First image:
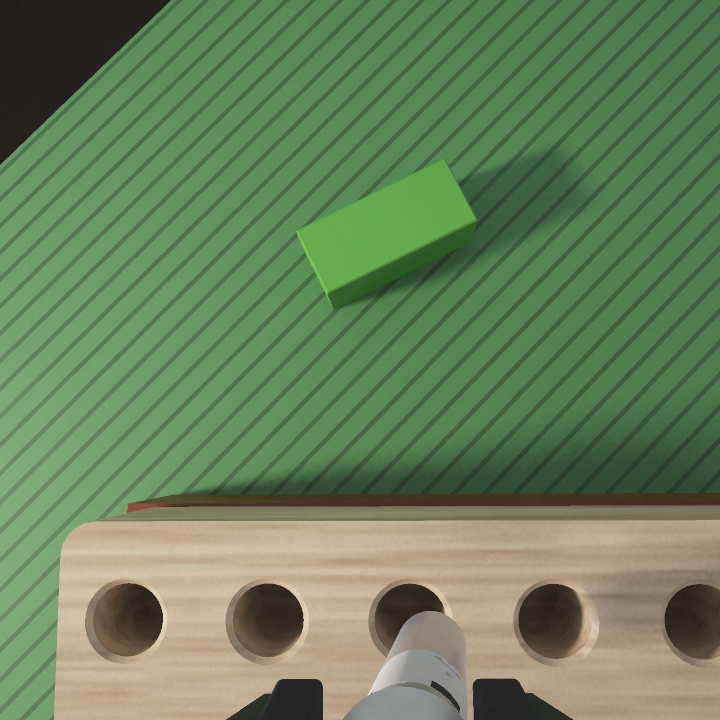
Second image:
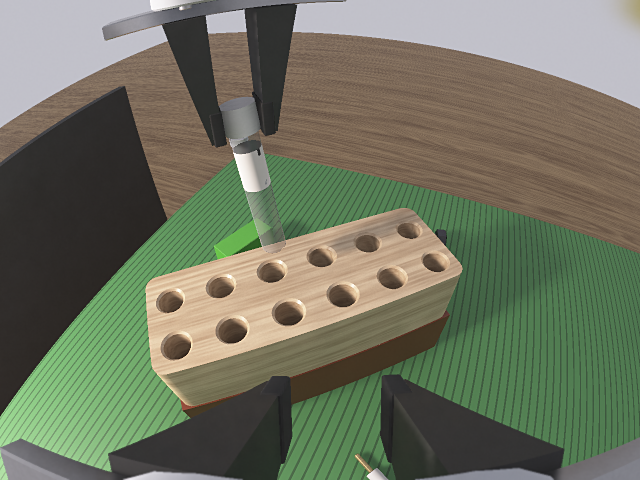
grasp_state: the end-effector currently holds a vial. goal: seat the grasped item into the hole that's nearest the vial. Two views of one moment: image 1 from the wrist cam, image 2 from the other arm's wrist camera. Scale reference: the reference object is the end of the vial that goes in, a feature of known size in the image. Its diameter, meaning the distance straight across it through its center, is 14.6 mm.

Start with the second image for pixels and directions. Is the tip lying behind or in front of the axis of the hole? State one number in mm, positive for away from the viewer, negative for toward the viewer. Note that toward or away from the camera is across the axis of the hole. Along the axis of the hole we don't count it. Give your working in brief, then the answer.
Tip at [274, 245], hole at [272, 270]
Gap along the axis ≈ 21.8 mm
Pushed straight in, it lands at [278, 269]
Its miss has a component of 0.3 px away from the viewer
Scale that way ≈ 1.14 px/mm
Offset = 0.3 / 1.14 = 0.3 mm
Final answer: 0.3

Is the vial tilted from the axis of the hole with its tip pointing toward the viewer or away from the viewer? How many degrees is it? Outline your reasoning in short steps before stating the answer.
Tip at [274, 245]
50 mm back along its center line: [254, 175]
If it were straight, that would be at [264, 176]
The difference has a component of 2.3 px away from the viewer
At about 1.03 px/mm, that's 2.3 / 1.03 = 2.2 mm
Its back end leans asin(2.2 / 50) = 3° that way, so its tip points toward the viewer
Final answer: Toward, 3°
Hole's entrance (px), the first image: [410, 621]
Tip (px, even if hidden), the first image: [431, 646]
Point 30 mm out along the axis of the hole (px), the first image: [413, 654]
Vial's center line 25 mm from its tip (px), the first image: [425, 671]
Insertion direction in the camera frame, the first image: [0.04, 0.12, 0.99]
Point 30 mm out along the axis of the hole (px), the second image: [266, 237]
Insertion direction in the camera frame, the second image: [0.02, 0.72, 0.69]
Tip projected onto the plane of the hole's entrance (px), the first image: [427, 623]

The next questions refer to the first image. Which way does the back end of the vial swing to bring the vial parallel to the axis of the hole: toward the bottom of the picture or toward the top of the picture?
Down
